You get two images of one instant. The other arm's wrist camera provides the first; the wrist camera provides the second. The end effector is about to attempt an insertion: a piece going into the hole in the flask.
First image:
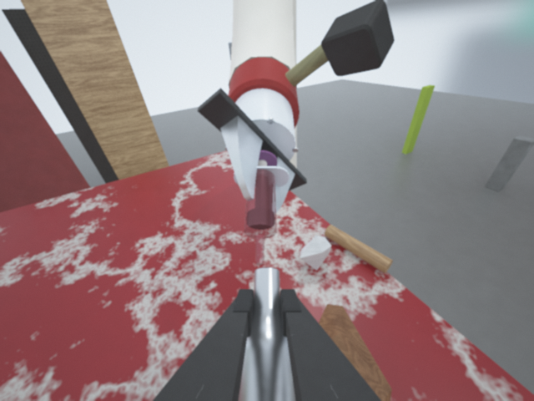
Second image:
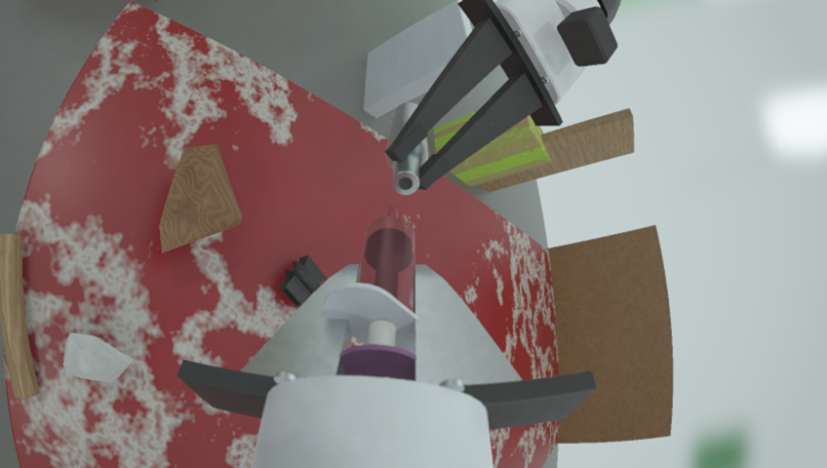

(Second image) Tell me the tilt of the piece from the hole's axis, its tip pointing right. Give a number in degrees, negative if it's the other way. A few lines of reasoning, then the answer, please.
Tip at (392, 209)
50 mm back along its center line: (385, 291)
If it were straight, that would be at (385, 291)
The difference has a component of 0.0 px right
At about 2.94 px/mm, that's 0.0 / 2.94 = 0.0 mm
Its back end leans asin(0.0 / 50) = 0° that way
So: 0
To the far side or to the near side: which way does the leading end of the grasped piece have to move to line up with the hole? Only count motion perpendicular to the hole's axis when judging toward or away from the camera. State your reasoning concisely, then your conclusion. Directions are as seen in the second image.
The second image: tip at (392, 209), hole at (405, 183)
The first image: tip at (259, 264), hole at (267, 271)
Let g be the gap along the axis, d the offset away from the second image's camera, and s the offset to the right in the second image
s ≈ -5.0 mm
In the second image it looks 12.0 mm out along the axis: 0.48 g + 0.87 d + 0.03 s = 12.0
In the first image it looks 3.7 mm out along the axis: 0.96 g - 0.19 d + 0.21 s = 3.7
Solving: g = 7.0 mm, d = 10.1 mm
So: Near side
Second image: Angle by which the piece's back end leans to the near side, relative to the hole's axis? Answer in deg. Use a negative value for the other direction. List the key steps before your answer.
Tip at (392, 209)
50 mm back along its center line: (385, 291)
If it were straight, that would be at (385, 291)
The difference has a component of 0.0 px to the far side
At about 1.94 px/mm, that's 0.0 / 1.94 = 0.0 mm
Its back end leans asin(0.0 / 50) = 0° that way
So: 0
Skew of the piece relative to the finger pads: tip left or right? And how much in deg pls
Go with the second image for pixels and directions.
0 degrees
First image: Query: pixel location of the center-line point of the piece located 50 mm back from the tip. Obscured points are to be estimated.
(261, 193)
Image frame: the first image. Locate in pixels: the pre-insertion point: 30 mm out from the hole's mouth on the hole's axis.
(267, 220)
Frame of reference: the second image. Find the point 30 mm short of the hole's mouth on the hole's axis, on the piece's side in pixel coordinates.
(403, 221)
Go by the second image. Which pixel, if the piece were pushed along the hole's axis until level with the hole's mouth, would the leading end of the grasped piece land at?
(393, 201)
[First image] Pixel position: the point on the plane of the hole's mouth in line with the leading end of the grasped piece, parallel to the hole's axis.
(259, 276)
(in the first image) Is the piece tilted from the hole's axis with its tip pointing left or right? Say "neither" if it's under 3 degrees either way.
neither
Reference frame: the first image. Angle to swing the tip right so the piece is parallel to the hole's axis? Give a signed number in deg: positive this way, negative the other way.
0
